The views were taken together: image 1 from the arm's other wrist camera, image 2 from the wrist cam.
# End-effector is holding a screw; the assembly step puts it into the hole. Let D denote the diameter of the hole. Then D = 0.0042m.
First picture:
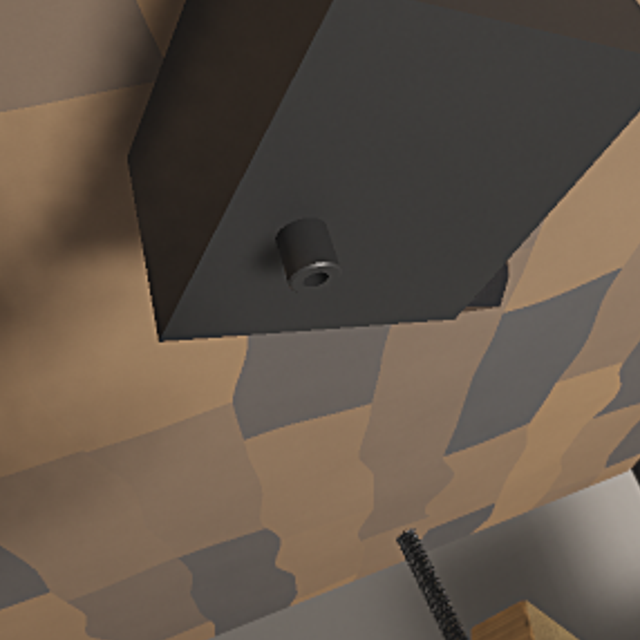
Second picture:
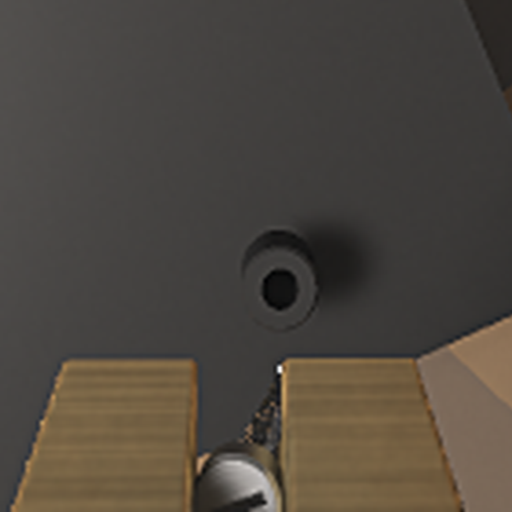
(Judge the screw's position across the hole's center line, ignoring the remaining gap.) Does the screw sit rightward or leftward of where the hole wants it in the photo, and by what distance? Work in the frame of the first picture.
Rightward, 1.4 mm
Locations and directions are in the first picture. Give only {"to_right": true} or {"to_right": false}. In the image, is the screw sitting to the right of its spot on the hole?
{"to_right": true}
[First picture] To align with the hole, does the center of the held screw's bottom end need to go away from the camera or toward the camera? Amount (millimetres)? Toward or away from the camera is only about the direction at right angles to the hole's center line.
toward, 2.2 mm
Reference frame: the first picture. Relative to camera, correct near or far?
Near
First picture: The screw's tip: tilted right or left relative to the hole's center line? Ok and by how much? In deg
left, 8°
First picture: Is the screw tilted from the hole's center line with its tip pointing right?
no
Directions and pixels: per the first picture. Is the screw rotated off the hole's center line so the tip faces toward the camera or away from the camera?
away
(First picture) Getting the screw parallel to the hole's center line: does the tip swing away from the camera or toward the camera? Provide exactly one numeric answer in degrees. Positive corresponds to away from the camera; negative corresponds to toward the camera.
-6
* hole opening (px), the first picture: (315, 279)
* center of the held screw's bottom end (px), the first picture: (405, 533)
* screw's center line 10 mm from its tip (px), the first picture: (439, 604)
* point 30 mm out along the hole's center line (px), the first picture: (370, 456)
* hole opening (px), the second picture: (280, 289)
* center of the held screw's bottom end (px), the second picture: (296, 377)
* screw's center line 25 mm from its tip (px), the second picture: (238, 500)
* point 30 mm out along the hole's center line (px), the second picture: (289, 371)
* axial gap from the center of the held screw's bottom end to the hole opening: 41.0 mm
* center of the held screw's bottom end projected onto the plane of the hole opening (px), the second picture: (281, 263)
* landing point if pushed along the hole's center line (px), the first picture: (326, 283)
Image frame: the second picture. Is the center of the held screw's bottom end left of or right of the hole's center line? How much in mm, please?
right, 0.2 mm
